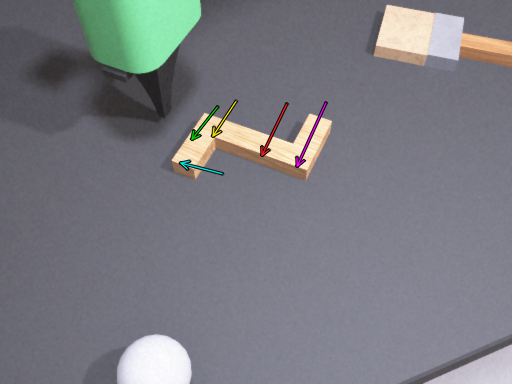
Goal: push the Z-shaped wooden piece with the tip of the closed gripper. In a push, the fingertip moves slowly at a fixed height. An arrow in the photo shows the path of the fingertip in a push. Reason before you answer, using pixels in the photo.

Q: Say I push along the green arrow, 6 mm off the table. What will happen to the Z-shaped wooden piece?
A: Center of mass: (253, 145)
Path: (217, 106) to (191, 139)
Looking along the push, its line passes 46 mm right of the center of mass.
Pushing on the right turns it counterclockwise.
Answer: It slides, and turns counterclockwise by about 20° (seen from above).
